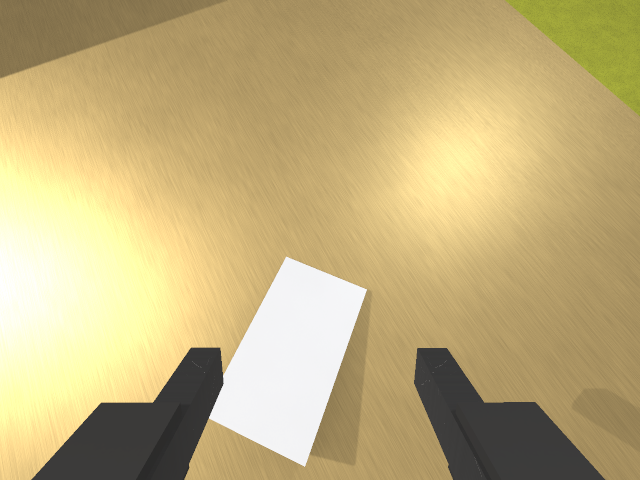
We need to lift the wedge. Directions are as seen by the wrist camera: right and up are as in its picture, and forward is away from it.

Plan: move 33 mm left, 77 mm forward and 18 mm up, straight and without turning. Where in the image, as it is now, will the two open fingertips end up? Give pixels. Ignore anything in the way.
(209, 283) and (322, 284)

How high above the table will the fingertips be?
18 mm

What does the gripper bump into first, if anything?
Nothing
